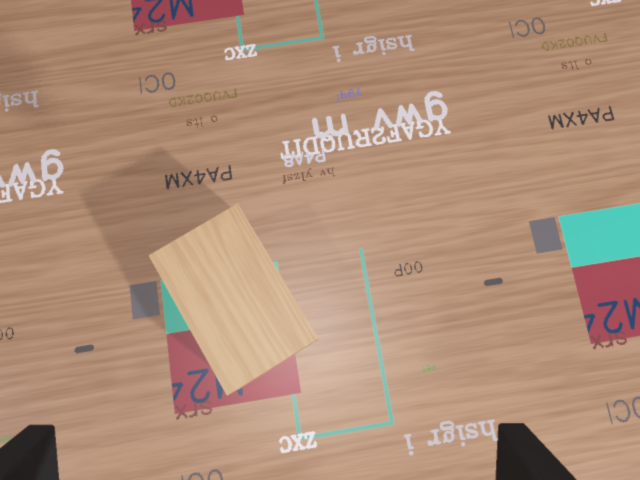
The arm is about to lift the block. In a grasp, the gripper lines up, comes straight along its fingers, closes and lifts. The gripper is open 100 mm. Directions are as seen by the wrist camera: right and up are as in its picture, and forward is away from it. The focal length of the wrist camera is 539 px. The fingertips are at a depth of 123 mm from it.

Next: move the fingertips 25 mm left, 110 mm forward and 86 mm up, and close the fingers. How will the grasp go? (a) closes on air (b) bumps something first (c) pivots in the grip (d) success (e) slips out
a

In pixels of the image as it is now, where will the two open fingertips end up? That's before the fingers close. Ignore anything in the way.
(125, 163) and (356, 162)
